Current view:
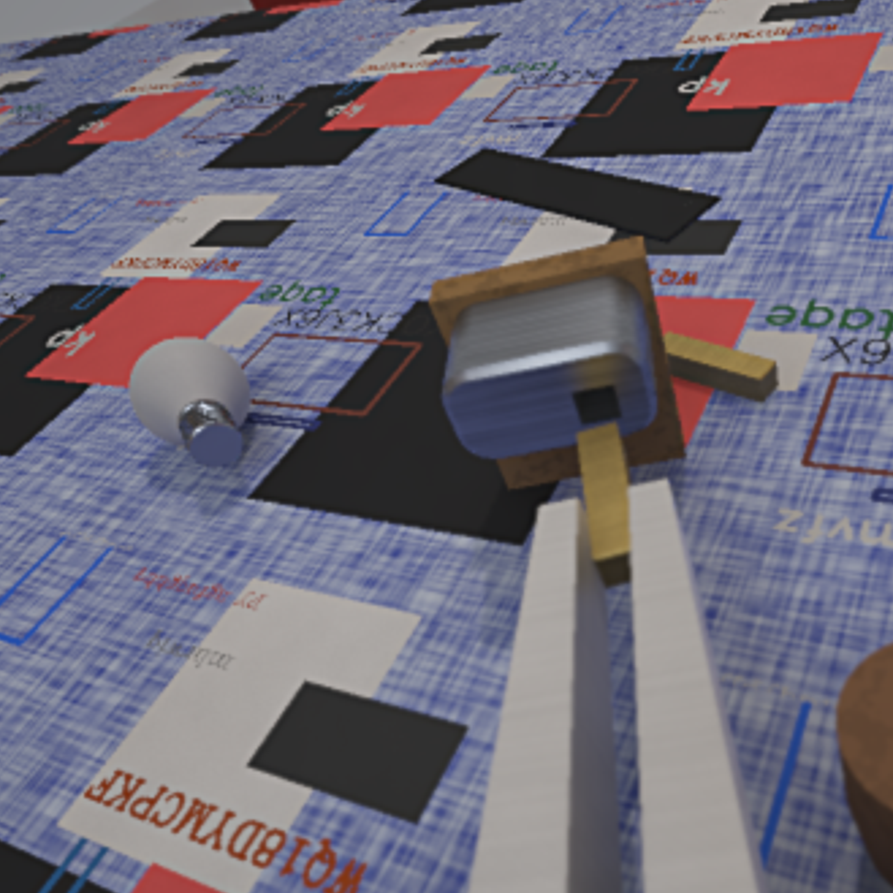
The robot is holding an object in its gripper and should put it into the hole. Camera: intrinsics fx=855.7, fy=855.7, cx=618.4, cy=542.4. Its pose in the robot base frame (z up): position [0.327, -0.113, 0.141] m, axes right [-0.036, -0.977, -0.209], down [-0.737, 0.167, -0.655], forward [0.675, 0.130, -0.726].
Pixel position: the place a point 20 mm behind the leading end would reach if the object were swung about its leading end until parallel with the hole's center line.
x=604, y=517

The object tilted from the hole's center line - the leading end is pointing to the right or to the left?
Left

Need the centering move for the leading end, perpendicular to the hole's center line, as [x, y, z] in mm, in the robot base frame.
[0.0, -0.1, 3.5]

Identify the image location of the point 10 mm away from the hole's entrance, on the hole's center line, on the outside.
x=598, y=439

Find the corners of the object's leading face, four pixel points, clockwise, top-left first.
x=576, y=432, x=615, y=420, x=626, y=452, x=587, y=463

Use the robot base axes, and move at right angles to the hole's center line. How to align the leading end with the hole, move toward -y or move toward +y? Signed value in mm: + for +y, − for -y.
-0.1

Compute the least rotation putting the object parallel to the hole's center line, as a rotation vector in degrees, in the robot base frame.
[0, -3, -5]

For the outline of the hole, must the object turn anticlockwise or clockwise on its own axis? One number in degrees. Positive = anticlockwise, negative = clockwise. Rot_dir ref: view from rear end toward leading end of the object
-3

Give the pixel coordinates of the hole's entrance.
x=597, y=405

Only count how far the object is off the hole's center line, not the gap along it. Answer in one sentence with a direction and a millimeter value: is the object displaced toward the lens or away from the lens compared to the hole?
It is displaced 3.5 mm away from the lens.

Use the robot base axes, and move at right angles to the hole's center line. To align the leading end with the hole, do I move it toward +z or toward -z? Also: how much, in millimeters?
+z, 3.5 mm

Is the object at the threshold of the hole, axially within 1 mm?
No

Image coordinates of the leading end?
x=601, y=442

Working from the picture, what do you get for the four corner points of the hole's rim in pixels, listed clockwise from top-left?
x=571, y=392, x=613, y=384, x=622, y=417, x=581, y=425

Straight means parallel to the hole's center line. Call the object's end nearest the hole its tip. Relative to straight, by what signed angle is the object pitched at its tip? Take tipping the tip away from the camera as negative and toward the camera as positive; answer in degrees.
-4°

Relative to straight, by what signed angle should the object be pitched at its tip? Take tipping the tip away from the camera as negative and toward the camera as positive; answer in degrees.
+4°

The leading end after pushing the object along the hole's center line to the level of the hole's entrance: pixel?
x=600, y=419

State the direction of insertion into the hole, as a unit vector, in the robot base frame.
[1.00, 0.00, 0.00]

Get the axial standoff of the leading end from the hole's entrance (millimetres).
6.9 mm
